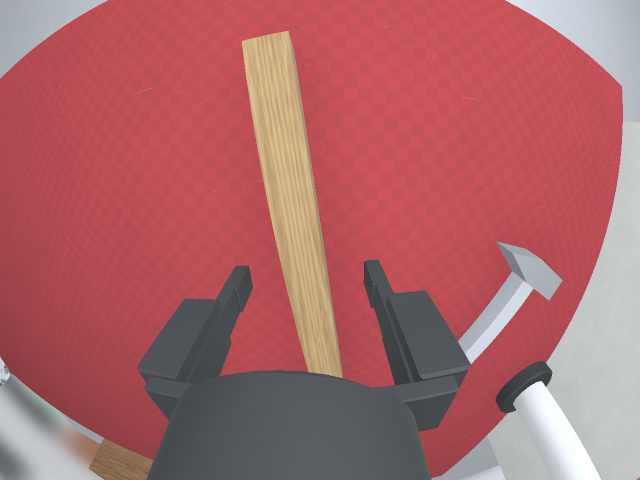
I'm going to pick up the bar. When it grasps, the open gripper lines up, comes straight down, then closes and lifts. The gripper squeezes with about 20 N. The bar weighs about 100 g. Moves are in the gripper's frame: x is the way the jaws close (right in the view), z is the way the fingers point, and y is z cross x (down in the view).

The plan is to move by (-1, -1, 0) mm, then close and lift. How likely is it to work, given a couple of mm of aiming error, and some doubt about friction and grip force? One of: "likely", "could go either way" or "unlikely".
likely
